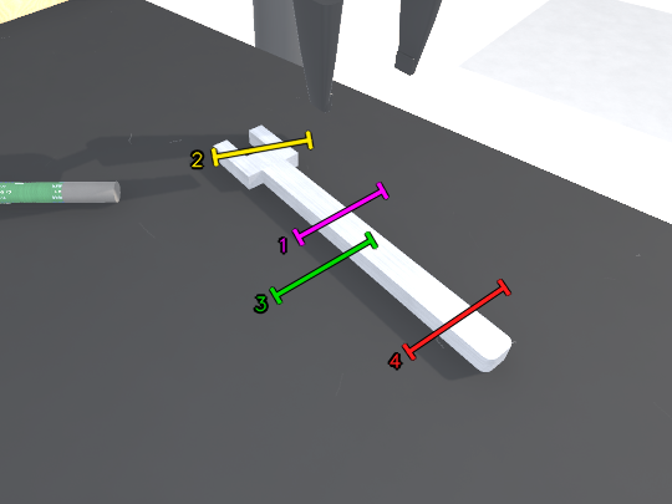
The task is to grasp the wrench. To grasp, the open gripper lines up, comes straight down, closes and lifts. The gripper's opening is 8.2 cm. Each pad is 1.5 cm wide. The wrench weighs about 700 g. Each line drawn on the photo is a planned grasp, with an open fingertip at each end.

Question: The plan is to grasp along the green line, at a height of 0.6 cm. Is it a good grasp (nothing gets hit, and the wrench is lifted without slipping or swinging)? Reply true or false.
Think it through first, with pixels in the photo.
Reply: Open fingertips: (275, 295) and (371, 240)
Way in: a finger hits the wrench at (364, 227).
Answer: false
